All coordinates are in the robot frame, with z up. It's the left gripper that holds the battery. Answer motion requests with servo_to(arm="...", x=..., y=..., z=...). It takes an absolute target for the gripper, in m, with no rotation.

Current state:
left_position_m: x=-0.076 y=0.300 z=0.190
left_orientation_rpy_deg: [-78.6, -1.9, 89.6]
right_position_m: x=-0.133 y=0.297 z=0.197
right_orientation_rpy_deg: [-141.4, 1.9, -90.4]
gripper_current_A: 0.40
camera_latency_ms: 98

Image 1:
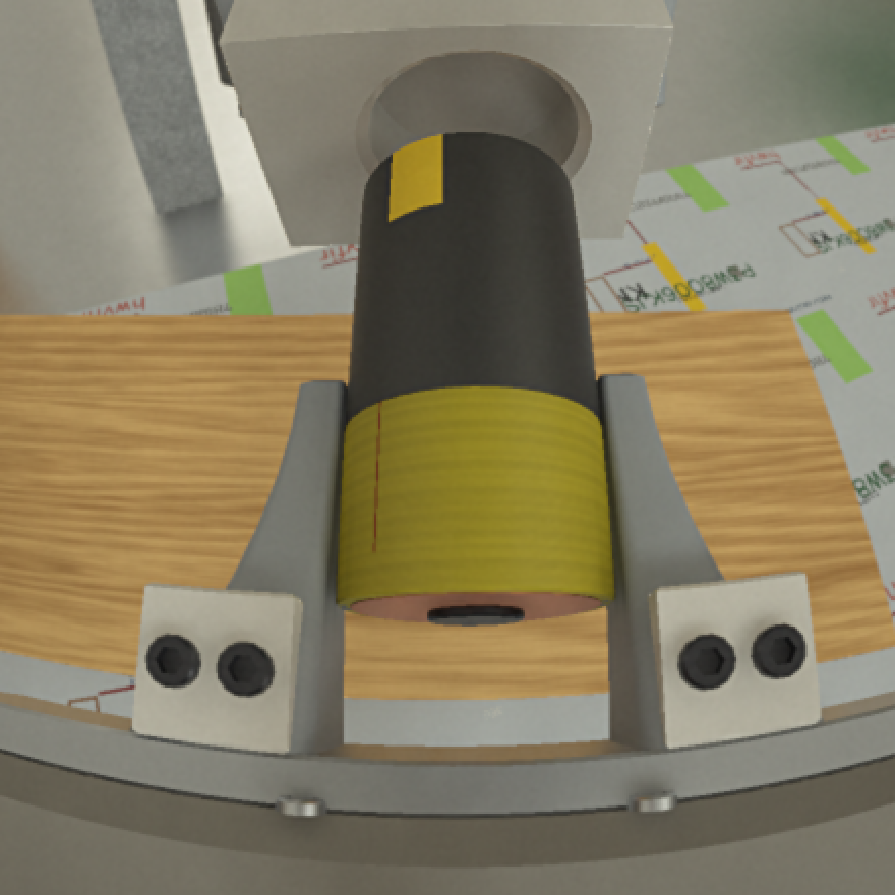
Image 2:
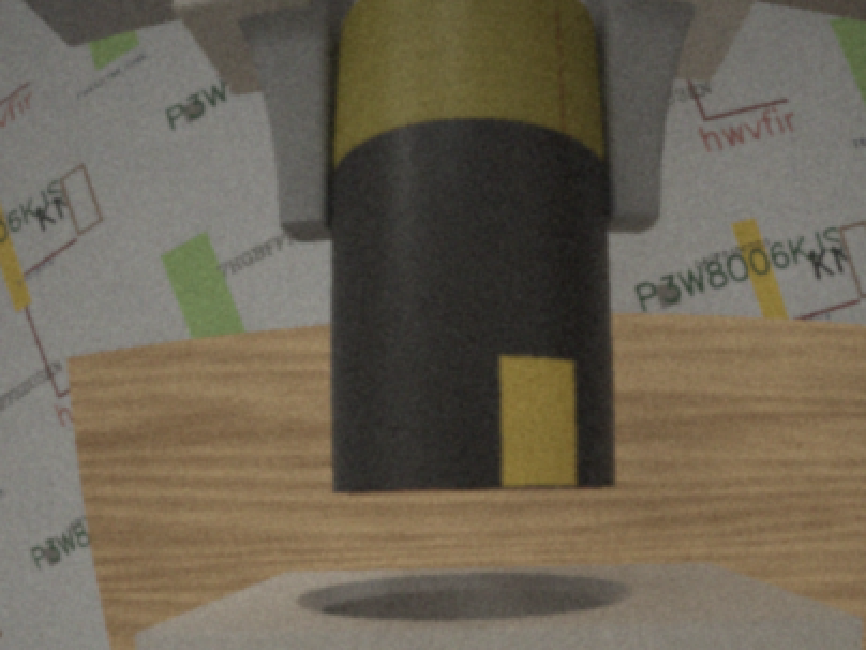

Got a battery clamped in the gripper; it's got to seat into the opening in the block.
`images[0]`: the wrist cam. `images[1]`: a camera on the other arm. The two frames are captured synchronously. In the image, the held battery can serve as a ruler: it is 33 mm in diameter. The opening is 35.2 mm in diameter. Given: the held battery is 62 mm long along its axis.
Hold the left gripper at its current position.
servo_to(arm="left", x=-0.076, y=0.300, z=0.190)
